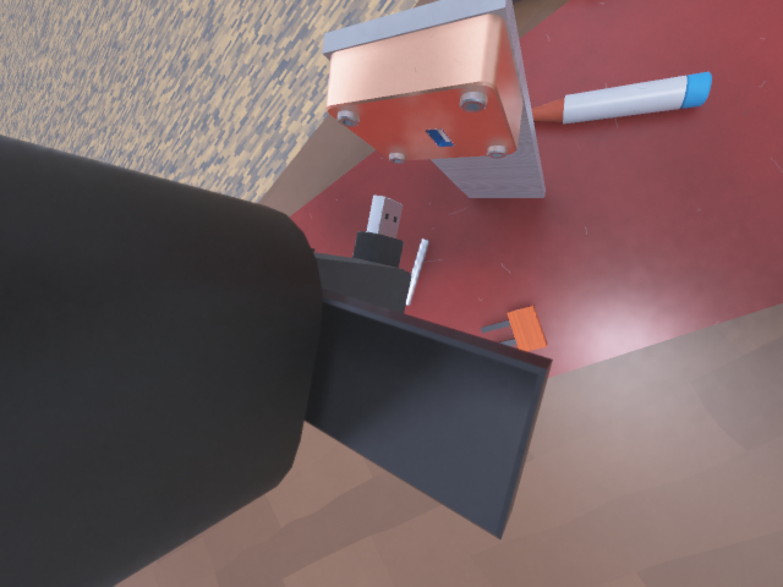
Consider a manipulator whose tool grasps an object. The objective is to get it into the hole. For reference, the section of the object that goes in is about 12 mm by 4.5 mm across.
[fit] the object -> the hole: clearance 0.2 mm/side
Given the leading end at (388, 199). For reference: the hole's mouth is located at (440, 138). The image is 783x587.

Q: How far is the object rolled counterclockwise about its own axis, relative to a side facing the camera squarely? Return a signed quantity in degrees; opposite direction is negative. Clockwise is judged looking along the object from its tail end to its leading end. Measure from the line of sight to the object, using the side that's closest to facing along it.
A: +34
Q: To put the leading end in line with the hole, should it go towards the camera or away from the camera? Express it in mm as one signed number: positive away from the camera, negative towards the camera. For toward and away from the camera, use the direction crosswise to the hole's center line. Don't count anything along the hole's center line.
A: -8.2
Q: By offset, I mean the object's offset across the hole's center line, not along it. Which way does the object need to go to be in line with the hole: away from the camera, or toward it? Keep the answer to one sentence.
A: It needs to go toward the camera.
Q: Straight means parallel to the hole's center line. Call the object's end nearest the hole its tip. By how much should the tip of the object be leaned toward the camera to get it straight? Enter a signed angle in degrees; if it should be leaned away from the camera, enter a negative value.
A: -3°
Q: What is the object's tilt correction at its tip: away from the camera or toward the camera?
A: The tip needs 3° away from the camera.
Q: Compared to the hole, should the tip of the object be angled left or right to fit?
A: Left.
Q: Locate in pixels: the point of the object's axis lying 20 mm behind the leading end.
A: (377, 259)
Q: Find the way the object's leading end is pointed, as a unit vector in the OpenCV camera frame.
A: [0.20, -0.97, -0.12]
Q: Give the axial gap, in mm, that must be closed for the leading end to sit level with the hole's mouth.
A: 18.1 mm
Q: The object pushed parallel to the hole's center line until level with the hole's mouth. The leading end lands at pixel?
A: (395, 144)
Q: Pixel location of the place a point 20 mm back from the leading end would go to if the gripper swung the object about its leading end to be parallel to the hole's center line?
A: (382, 260)
